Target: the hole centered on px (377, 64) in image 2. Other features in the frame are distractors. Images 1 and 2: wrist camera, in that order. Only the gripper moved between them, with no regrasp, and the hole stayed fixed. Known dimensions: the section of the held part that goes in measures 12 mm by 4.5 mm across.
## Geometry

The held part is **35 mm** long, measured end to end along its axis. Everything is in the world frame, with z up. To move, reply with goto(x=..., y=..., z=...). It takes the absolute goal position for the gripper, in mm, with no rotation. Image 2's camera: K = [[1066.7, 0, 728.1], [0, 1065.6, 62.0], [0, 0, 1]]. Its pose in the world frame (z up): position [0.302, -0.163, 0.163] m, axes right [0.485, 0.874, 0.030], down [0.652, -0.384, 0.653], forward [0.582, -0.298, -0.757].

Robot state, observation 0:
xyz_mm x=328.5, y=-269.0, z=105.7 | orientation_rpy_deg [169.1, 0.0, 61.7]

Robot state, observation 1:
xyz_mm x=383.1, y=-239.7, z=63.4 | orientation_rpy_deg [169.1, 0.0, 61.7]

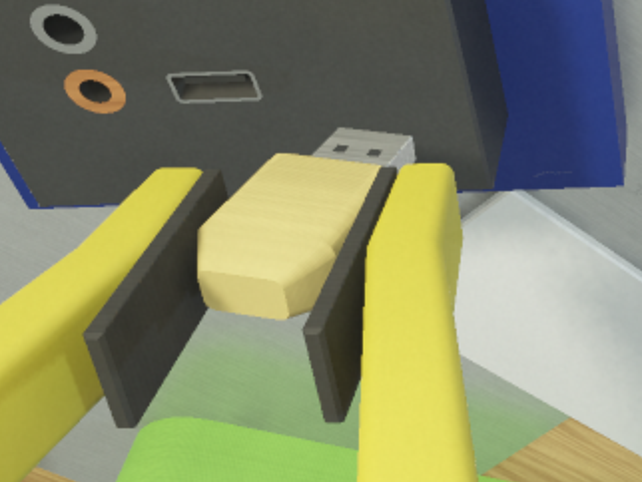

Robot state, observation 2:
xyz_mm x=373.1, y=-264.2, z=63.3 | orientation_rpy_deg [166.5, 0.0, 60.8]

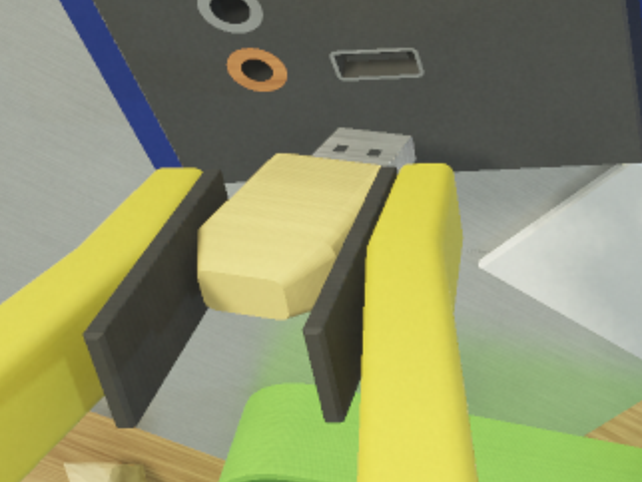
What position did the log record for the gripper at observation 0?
x=328.5, y=-269.0, z=105.7

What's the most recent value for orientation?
[166.5, 0.0, 60.8]

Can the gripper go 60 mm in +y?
goto(x=373.1, y=-204.2, z=63.3)
